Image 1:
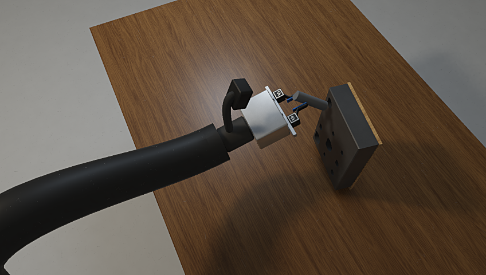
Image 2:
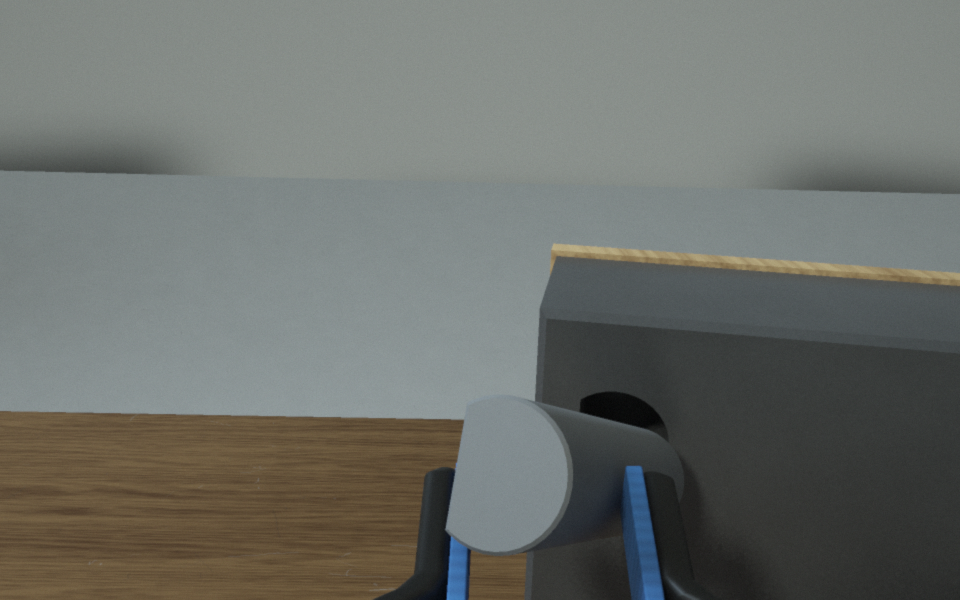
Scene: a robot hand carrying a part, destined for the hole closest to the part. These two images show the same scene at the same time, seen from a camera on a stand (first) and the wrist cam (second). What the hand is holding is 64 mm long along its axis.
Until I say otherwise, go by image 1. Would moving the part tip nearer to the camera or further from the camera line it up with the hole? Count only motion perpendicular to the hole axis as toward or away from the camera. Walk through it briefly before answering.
Image 1: tip at [324, 106], hole at [329, 102]
Image 2: tip at [632, 479], hole at [612, 442]
Let g be the gap along the axis, d the offset away from image 1's camera, and s the offset downward in image 1
s ≈ 4.4 mm
In image 1 it looks 9.0 mm out along the axis: 0.93 g + 0.37 d = 9.0
In image 2 it looks 6.1 mm out along the axis: 0.46 g + 0.75 d + 0.47 s = 6.1
Solving: g = 10.0 mm, d = -0.7 mm
Answer: further
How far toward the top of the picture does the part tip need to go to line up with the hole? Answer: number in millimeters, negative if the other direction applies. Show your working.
Tip at [324, 106], hole at [329, 102]
Gap along the axis ≈ 10.0 mm
Pushed straight in, it lands at [329, 104]
Its miss has a component of 2.4 px toward the bottom of the picture
Scale that way ≈ 0.55 px/mm
Offset = 2.4 / 0.55 = 4.4 mm
Answer: 4.4
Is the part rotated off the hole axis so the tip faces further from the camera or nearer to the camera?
further
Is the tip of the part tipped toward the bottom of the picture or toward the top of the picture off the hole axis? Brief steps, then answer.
Tip at [324, 106]
50 mm back along its center line: [302, 97]
If it were straight, that would be at [298, 112]
The difference has a component of 13.2 px toward the top of the picture
At about 0.56 px/mm, that's 13.2 / 0.56 = 23.6 mm
Its rear end leans asin(23.6 / 50) = 28° that way, so its tip points toward the bottom of the picture
Answer: down
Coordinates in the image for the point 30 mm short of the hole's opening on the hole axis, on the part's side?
[313, 106]
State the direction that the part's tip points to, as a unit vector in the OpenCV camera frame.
[0.88, 0.26, 0.39]
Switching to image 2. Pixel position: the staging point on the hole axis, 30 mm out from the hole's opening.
[605, 531]
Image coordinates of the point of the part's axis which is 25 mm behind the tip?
[592, 477]
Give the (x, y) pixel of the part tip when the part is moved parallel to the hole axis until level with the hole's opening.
[633, 452]
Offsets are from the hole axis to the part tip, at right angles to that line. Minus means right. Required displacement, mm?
4.0 mm
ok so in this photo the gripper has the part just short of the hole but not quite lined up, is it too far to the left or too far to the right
too far to the right
